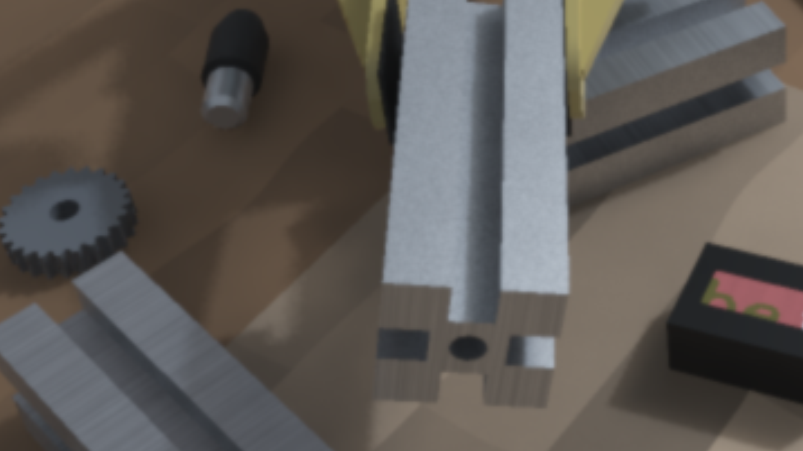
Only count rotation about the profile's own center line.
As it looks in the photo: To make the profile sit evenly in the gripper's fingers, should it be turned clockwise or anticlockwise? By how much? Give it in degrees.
anticlockwise, 11°
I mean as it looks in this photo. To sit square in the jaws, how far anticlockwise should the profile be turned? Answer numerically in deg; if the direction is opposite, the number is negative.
11
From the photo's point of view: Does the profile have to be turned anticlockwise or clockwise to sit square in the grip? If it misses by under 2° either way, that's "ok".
anticlockwise
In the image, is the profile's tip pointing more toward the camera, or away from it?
toward
